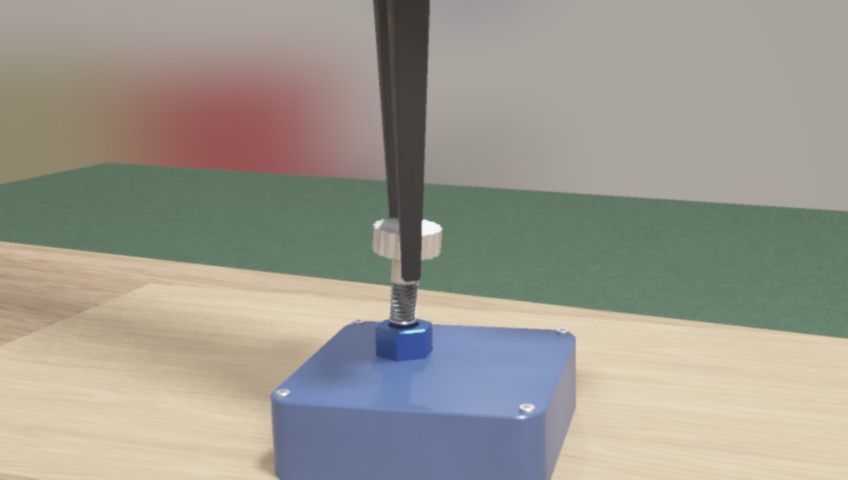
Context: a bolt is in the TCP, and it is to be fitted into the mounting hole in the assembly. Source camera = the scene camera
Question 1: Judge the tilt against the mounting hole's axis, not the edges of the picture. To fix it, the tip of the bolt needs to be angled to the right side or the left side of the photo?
It needs to be angled to the right side.
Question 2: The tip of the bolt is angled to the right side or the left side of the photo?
It is angled to the left side.
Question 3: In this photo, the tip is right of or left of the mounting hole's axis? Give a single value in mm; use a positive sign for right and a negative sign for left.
0
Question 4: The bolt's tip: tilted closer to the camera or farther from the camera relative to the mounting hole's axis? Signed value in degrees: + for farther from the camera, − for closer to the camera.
3
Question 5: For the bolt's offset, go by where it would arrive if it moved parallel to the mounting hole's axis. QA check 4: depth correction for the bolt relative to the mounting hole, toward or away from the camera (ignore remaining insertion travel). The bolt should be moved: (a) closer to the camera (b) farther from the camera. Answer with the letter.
b
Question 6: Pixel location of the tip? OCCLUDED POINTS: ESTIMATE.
(402, 320)
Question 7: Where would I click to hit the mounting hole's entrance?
(403, 324)
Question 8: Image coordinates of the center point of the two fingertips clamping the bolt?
(405, 268)
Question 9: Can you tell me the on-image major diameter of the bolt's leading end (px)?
27 px
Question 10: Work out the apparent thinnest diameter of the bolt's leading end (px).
9 px
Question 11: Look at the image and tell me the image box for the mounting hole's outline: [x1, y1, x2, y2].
[387, 320, 419, 329]
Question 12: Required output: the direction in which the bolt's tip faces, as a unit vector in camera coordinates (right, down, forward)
[-0.06, 0.96, 0.26]
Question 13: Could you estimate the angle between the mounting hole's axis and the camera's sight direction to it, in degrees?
74°
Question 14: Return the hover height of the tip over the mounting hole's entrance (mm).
2 mm
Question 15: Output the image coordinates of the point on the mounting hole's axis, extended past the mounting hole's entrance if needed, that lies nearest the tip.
(403, 318)
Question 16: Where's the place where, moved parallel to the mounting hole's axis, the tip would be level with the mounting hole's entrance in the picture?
(402, 326)
